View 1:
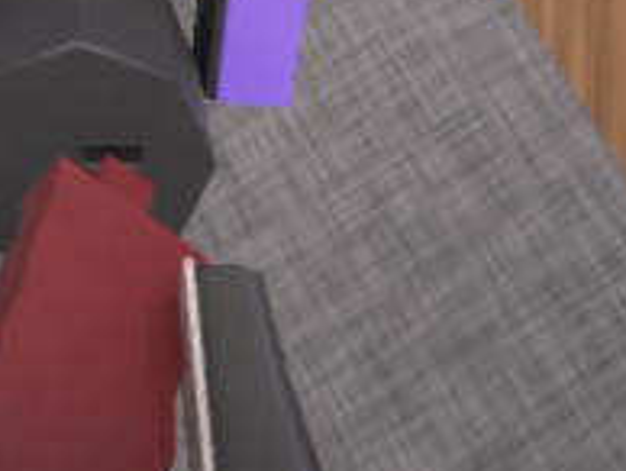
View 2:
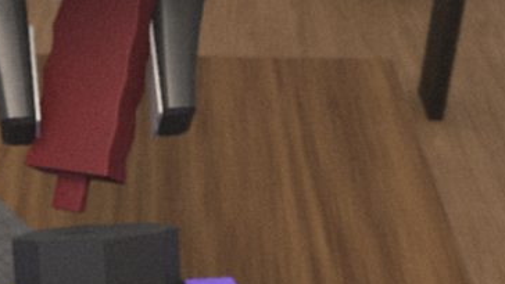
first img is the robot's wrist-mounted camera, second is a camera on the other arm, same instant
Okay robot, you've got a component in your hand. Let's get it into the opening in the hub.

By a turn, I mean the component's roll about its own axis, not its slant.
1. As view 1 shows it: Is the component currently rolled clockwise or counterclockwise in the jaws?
Clockwise
